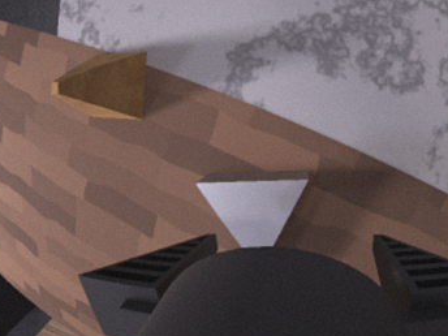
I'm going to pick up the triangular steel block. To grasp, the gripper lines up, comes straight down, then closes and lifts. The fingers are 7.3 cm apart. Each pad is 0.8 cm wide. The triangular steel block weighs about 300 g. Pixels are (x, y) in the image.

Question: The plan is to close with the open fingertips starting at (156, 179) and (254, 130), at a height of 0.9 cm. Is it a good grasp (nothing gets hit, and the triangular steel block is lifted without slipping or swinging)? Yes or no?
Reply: No
